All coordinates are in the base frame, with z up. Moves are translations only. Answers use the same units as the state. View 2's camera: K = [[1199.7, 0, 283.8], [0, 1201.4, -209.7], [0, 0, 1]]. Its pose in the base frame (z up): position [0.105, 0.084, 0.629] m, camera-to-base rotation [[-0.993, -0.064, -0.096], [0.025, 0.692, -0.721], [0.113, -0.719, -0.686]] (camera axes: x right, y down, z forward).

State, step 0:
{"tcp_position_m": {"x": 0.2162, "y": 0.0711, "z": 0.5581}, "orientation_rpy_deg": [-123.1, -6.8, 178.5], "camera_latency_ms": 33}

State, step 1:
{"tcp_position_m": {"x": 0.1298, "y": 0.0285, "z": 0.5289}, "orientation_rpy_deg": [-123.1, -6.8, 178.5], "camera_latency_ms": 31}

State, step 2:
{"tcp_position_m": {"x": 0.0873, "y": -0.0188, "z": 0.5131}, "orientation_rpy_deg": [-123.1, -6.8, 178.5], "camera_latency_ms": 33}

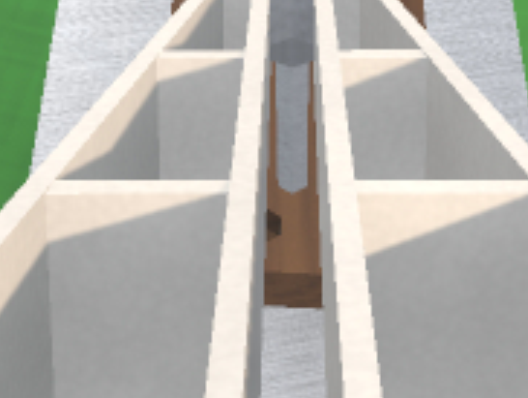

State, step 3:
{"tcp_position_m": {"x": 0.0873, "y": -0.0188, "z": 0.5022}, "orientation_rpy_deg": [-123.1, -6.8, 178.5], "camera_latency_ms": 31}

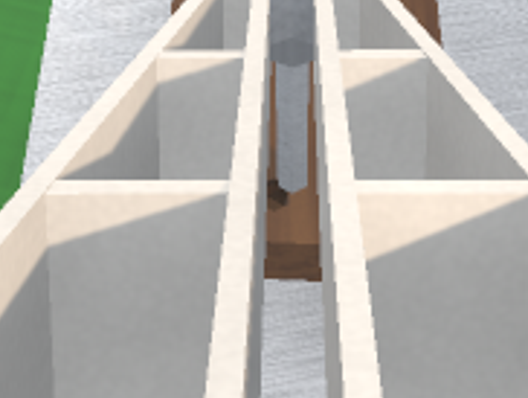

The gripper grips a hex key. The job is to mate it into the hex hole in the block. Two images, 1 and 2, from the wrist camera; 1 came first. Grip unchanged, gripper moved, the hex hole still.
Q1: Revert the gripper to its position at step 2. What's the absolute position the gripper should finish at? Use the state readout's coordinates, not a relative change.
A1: {"x": 0.0873, "y": -0.0188, "z": 0.5131}
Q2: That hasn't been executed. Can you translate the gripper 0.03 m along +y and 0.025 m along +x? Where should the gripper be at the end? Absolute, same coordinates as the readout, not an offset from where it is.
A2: {"x": 0.1123, "y": 0.0112, "z": 0.5022}
